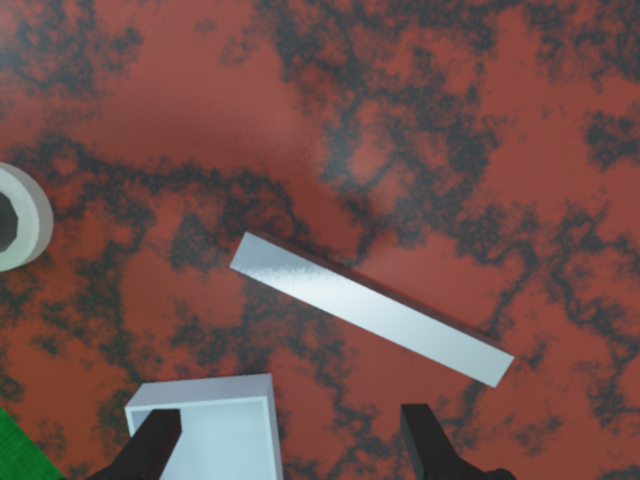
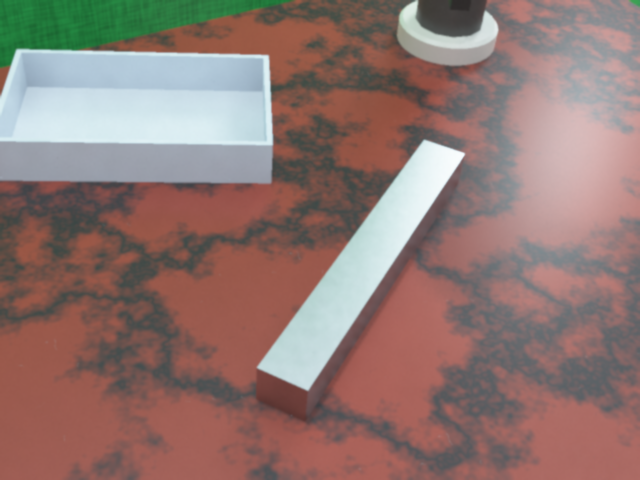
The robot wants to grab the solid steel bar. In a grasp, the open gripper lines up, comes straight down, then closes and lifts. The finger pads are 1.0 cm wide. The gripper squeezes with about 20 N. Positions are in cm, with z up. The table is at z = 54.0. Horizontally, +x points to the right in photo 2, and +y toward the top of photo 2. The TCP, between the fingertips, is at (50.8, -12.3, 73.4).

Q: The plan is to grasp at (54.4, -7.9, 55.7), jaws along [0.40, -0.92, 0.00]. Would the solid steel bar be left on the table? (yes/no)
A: yes
